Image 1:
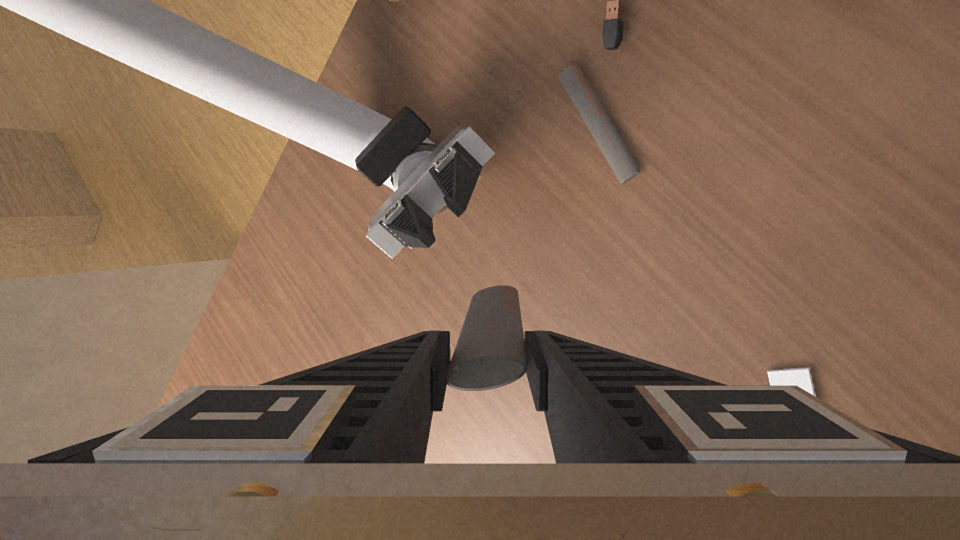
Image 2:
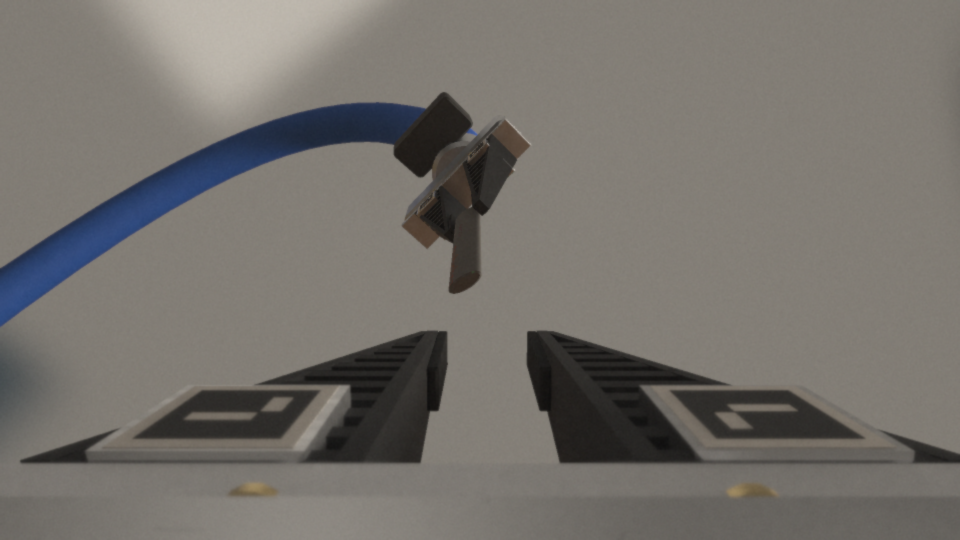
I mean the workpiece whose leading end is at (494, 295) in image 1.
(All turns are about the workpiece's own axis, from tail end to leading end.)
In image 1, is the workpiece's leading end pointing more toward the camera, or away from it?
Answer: away
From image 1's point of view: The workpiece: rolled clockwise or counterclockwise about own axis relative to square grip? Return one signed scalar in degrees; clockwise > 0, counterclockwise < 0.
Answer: -11
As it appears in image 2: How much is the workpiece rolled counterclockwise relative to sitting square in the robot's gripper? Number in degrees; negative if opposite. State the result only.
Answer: -11
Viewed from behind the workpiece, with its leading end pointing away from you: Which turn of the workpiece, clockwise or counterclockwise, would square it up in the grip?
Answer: clockwise
